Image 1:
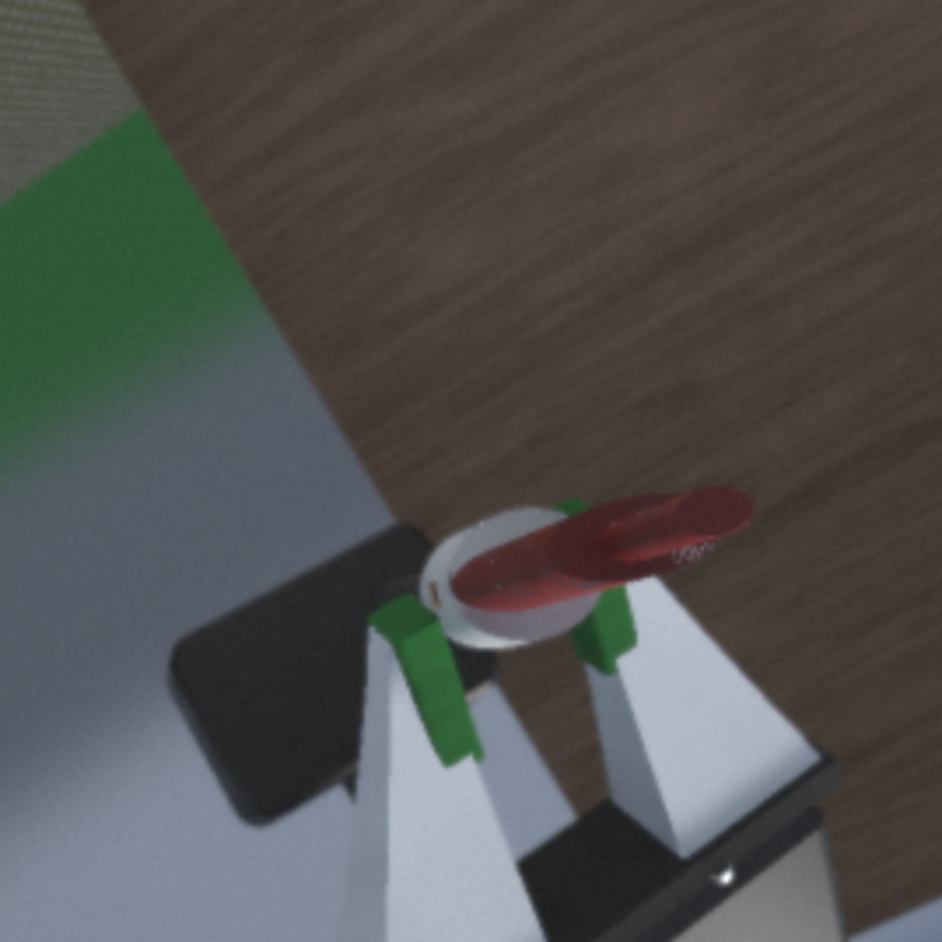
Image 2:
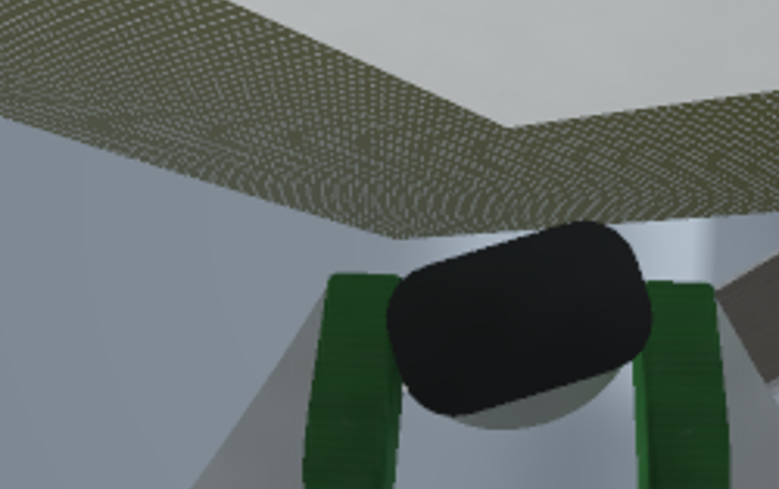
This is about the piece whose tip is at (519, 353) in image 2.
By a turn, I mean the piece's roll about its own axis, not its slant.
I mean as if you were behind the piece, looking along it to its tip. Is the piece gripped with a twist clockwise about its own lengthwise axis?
no
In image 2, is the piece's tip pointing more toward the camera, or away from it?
away
